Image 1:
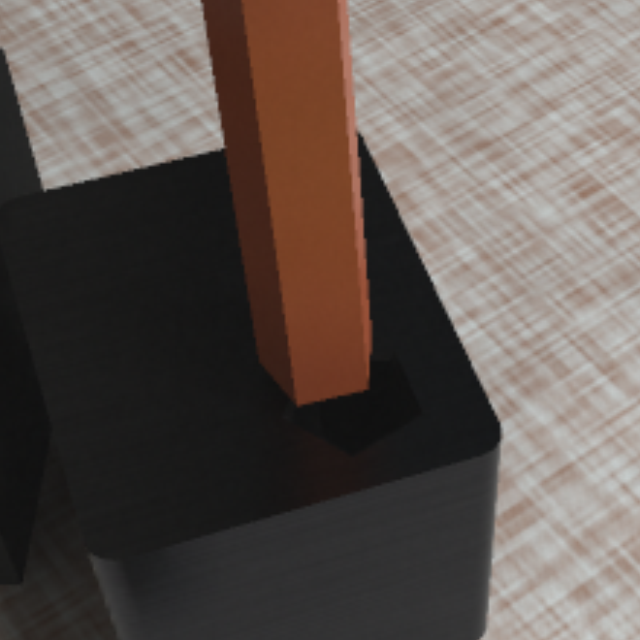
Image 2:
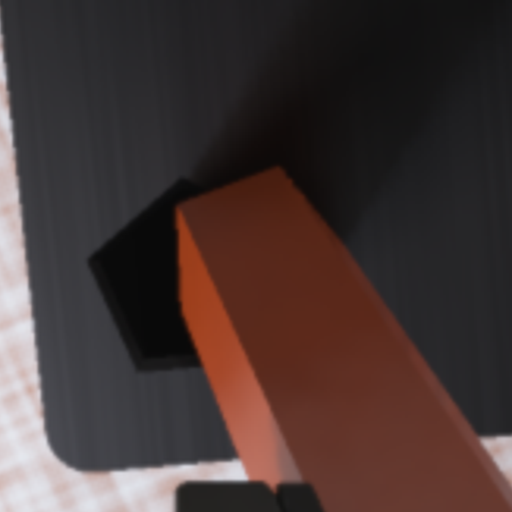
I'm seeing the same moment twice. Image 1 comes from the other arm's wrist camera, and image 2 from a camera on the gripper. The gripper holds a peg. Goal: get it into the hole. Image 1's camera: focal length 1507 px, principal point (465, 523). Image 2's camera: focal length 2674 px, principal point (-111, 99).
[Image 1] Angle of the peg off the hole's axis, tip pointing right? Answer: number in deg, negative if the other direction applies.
1
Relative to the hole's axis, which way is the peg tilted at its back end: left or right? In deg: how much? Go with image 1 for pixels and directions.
Left, 1°
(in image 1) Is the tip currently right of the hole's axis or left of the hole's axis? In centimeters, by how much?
Left, 0.38 cm
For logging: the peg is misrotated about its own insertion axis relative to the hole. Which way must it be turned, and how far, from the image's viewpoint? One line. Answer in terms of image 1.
counterclockwise 21 degrees
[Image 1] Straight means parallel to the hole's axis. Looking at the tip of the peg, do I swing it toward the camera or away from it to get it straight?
Away
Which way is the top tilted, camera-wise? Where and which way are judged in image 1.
Away from the camera.
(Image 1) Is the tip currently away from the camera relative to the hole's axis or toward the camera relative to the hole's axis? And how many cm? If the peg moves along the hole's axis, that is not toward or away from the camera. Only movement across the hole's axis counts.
Away, 0.46 cm
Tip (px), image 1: (320, 361)
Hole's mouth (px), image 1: (352, 397)
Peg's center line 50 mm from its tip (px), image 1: (282, 28)
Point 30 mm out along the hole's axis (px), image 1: (342, 230)
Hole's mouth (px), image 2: (192, 282)
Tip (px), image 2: (253, 253)
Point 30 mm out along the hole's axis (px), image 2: (209, 381)
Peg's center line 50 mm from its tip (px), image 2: (345, 422)
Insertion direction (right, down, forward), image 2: [0.07, -0.18, 0.98]
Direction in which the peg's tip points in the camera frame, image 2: [0.01, -0.17, 0.99]
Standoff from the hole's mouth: 0.20 cm
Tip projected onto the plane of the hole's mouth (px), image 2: (252, 247)
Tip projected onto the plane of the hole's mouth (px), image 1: (321, 371)
